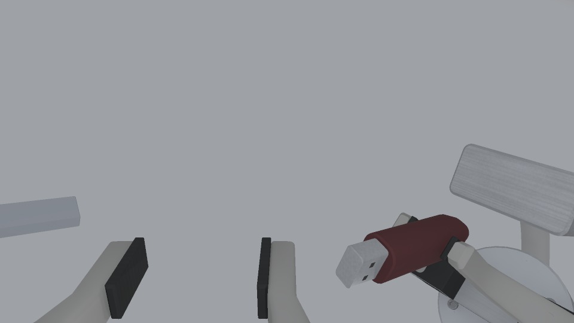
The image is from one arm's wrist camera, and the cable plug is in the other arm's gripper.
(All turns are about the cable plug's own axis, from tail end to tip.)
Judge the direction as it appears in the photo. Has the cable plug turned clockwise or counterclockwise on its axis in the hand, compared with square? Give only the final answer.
clockwise
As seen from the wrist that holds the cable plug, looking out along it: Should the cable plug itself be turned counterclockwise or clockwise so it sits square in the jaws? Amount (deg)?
17° clockwise
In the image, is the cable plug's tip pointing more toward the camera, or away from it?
toward
